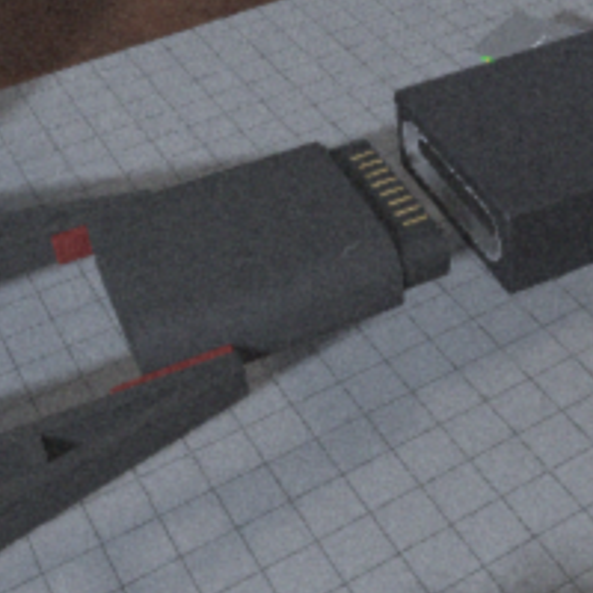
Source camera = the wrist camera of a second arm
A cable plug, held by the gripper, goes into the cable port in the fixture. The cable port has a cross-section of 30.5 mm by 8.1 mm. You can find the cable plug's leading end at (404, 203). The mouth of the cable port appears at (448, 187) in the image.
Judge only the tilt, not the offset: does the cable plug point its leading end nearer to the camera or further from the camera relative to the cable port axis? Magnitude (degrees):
0.0°
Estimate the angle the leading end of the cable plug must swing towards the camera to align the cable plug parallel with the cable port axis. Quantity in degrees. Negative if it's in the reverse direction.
0.0
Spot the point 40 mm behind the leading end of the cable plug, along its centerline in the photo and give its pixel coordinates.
(132, 296)
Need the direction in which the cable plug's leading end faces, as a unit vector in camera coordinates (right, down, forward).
[0.89, -0.28, 0.37]
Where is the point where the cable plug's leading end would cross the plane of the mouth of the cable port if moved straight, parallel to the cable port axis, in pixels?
(448, 188)
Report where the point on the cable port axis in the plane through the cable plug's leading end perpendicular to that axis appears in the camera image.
(404, 203)
